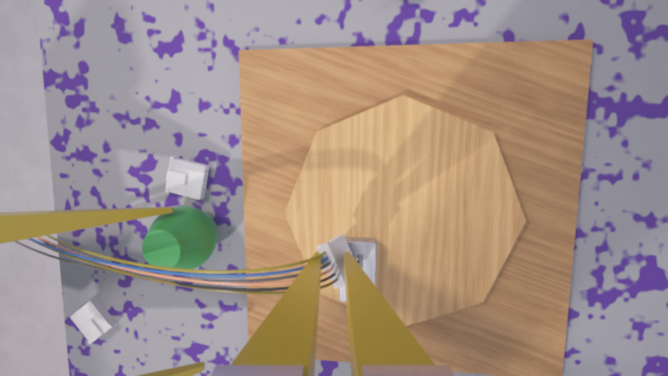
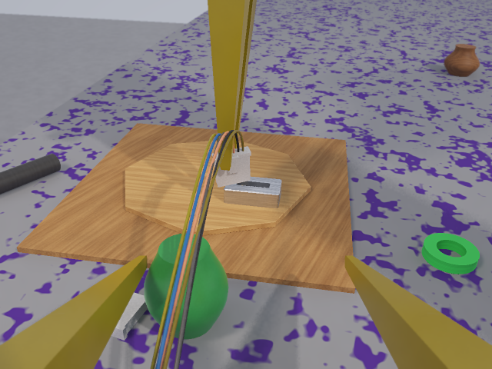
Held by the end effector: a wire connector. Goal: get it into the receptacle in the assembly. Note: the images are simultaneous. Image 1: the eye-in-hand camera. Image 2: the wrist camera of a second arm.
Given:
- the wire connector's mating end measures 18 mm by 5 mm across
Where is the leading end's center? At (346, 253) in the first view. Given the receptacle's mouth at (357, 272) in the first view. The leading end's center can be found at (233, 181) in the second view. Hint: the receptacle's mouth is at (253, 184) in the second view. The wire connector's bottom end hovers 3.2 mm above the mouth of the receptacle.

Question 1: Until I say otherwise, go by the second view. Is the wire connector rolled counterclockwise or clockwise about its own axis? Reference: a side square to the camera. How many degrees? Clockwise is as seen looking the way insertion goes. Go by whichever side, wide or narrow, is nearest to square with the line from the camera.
counterclockwise, 13 degrees
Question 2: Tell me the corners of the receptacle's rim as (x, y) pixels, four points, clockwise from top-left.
(237, 180), (270, 183), (269, 188), (236, 184)
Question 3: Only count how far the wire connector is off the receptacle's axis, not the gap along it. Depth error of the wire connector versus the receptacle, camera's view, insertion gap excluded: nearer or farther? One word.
nearer
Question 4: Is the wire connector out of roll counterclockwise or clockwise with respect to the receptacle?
counterclockwise
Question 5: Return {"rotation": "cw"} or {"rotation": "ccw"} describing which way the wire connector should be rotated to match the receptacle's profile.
{"rotation": "cw"}
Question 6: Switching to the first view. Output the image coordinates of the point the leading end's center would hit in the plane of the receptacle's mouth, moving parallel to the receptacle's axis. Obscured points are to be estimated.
(347, 251)
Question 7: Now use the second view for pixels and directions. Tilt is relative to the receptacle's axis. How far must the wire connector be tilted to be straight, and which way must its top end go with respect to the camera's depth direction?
13 degrees, top end away from the camera
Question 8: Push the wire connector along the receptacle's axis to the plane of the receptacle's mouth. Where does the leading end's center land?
(233, 186)
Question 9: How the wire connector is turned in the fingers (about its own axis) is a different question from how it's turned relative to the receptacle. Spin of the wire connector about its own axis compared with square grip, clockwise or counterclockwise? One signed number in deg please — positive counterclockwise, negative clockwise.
25
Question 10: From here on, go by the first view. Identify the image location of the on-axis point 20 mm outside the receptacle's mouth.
(352, 289)
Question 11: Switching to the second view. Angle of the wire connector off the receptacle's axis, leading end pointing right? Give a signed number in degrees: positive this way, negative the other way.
3
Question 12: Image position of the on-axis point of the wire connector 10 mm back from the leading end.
(232, 167)
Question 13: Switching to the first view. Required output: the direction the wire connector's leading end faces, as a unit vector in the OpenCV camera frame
[0.37, -0.13, 0.92]
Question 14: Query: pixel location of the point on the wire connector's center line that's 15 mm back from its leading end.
(335, 262)
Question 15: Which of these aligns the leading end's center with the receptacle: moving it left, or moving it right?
right
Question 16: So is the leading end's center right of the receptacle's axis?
no
